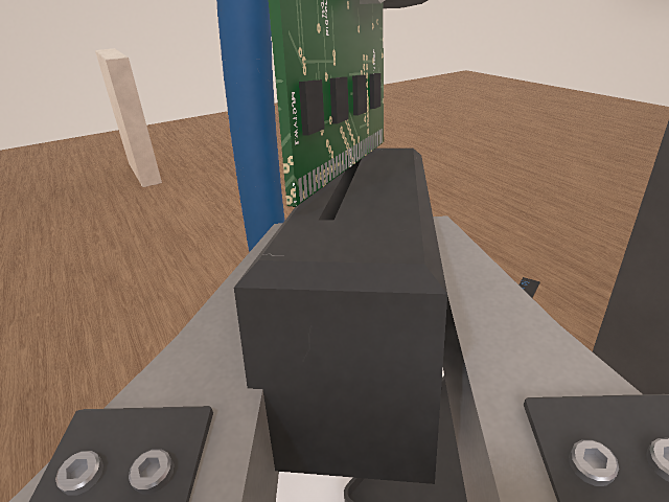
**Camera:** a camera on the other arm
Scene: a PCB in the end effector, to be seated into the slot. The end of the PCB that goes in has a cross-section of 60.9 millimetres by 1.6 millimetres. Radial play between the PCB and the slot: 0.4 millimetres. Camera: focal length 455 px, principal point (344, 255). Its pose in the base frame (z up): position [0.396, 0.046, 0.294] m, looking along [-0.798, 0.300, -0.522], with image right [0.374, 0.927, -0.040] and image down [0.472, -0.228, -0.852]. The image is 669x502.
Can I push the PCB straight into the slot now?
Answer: Not yet. Twist the PCB 10.1° counterclockwise, as seen from its tail end. Then guide it straight in.
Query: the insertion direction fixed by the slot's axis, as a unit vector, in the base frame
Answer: [0.14, -0.07, -0.99]
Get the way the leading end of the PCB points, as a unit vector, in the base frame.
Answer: [0.14, -0.06, -0.99]
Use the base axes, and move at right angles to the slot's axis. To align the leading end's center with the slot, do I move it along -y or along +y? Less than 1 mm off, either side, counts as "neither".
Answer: neither
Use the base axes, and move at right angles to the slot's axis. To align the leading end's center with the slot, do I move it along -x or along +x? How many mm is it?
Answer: 0.0 mm
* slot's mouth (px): (348, 174)
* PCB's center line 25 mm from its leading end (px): (344, 34)
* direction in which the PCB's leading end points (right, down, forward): [0.04, 0.92, 0.38]
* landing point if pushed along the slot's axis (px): (349, 174)
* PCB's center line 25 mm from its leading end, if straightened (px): (345, 33)
